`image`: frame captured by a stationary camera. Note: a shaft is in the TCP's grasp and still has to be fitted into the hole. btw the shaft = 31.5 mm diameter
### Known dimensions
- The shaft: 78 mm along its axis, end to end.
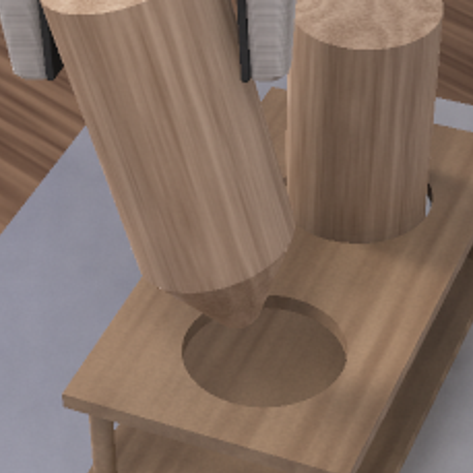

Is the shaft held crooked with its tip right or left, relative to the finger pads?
Right
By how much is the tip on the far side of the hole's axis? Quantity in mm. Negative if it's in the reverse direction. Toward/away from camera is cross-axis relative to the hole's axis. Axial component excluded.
-4
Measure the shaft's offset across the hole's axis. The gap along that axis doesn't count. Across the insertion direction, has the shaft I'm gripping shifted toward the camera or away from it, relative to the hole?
It has shifted toward the camera.
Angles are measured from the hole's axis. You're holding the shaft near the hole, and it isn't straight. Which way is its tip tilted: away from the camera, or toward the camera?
toward
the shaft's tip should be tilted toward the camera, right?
no
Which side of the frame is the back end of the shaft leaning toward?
Left
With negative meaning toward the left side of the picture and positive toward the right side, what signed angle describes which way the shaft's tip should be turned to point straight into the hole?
-15°
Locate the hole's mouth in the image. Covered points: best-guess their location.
(264, 349)
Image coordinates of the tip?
(241, 316)
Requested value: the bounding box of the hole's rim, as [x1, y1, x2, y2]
[181, 295, 347, 407]
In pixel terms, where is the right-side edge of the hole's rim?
(347, 349)
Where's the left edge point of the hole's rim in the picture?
(181, 349)
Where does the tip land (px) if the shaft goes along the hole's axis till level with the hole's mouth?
(241, 362)
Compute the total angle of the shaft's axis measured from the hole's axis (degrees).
15 degrees
